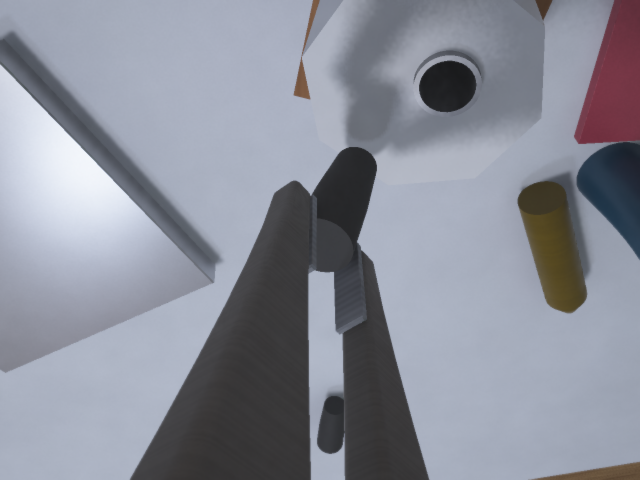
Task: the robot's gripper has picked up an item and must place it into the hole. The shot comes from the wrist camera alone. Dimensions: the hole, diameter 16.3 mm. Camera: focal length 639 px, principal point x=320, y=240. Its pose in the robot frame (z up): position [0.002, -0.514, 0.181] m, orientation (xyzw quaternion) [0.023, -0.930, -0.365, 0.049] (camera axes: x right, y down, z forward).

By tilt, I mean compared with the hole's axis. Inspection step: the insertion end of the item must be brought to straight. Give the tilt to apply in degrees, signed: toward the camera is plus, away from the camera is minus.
4°
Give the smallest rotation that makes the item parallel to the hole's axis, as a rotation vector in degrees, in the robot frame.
[-3, -9, 0]
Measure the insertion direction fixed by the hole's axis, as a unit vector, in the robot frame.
[-0.19, 0.02, -0.98]
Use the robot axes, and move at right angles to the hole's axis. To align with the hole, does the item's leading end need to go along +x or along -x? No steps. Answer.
-x
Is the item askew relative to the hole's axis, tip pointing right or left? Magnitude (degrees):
right, 8°
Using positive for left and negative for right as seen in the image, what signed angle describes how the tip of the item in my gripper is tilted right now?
-8°
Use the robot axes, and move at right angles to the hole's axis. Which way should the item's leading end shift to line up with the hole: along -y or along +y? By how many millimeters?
-y, 25.7 mm
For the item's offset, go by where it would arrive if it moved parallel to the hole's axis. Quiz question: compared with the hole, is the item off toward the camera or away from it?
Away from it
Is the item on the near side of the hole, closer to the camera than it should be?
No
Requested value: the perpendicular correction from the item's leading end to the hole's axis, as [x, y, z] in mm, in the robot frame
[-22.7, -25.7, 3.8]
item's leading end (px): x=355, y=166
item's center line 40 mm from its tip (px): x=322, y=241
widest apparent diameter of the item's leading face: 43 px
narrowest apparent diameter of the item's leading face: 37 px
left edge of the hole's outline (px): x=419, y=86
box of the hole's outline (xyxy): [419, 60, 476, 112]
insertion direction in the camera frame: [0.12, -0.65, 0.75]
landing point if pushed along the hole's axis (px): x=357, y=151
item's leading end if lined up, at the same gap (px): x=448, y=101
